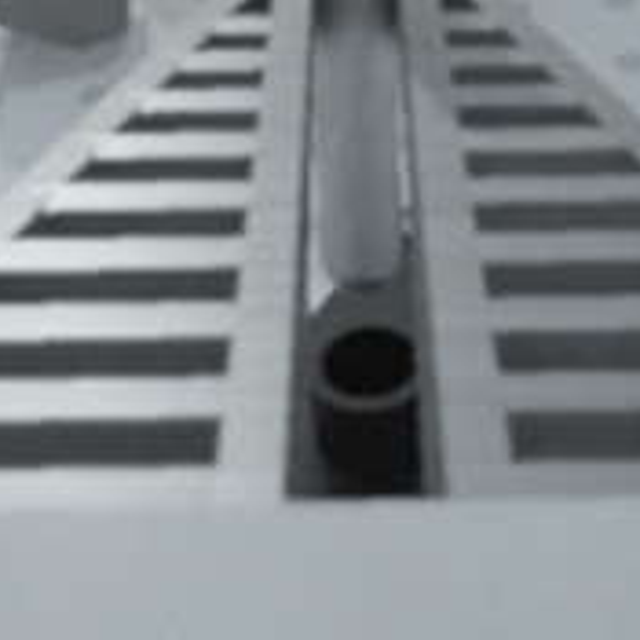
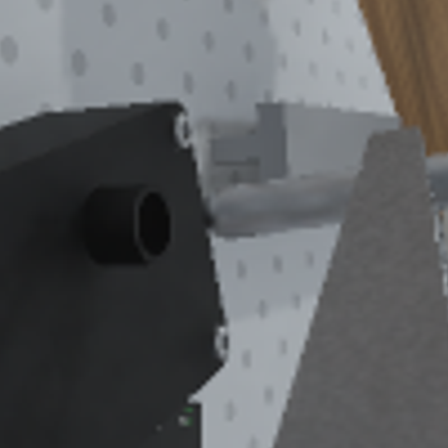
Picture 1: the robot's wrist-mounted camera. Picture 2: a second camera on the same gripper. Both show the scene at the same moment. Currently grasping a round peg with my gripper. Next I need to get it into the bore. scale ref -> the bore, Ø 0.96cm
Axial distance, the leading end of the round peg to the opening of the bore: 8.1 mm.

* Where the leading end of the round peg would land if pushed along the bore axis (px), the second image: (156, 218)
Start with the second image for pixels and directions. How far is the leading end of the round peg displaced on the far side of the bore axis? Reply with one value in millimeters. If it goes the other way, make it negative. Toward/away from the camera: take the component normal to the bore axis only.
1
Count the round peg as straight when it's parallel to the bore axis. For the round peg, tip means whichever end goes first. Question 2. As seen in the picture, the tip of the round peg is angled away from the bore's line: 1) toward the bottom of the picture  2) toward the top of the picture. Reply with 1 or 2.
1
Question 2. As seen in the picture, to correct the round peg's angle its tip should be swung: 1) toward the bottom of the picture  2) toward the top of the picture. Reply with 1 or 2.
2
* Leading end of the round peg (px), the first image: (361, 287)
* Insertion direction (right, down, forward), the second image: [-0.95, 0.09, 0.29]
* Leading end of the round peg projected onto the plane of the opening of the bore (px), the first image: (368, 353)
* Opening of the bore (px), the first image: (369, 361)
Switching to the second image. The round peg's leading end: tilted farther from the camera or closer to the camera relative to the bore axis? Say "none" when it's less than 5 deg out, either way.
Closer
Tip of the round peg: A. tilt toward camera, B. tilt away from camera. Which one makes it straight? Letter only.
B
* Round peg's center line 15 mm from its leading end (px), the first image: (358, 141)
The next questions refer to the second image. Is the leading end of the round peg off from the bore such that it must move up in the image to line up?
No
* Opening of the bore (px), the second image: (154, 224)
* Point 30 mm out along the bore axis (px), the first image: (341, 104)
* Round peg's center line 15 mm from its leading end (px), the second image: (304, 202)
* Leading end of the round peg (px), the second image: (204, 216)
